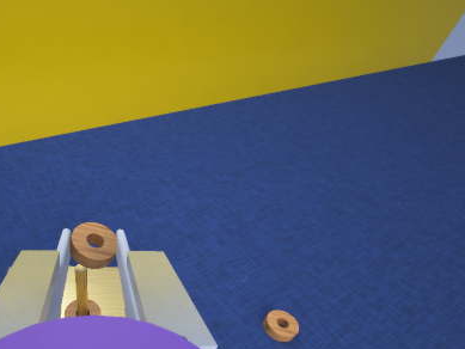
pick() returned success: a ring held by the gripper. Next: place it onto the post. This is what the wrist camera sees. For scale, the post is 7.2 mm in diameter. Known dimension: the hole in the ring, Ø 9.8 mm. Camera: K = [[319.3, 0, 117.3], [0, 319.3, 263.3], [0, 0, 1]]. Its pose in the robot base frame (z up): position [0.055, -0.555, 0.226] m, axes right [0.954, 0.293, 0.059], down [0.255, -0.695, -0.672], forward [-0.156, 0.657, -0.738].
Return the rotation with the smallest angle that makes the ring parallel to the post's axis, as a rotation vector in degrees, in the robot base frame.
[-2, -15, 0]
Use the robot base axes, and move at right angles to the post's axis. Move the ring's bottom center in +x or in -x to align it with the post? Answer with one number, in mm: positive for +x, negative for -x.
-5.7
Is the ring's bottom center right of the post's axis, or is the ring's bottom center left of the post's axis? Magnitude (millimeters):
6.3 mm right
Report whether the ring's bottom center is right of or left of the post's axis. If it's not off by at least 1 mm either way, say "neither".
Right
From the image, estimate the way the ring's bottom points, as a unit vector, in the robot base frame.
[-0.26, 0.03, -0.96]
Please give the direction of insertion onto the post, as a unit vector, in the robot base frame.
[0.00, 0.00, -1.00]
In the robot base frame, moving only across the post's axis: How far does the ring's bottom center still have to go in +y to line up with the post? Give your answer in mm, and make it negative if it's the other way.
-2.6
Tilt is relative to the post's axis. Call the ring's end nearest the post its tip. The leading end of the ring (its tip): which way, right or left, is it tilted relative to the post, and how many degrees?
Left, 13°
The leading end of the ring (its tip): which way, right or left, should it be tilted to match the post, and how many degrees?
Right, 13°
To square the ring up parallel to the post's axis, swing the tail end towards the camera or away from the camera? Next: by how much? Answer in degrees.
7° away
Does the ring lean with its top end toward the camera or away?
toward
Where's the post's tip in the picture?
(80, 268)
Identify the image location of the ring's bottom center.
(91, 250)
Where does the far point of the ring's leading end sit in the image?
(91, 232)
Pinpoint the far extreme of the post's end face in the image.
(80, 263)
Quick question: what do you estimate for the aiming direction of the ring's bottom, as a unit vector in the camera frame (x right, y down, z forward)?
[-0.30, 0.56, 0.77]
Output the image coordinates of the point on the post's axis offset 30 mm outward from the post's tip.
(79, 229)
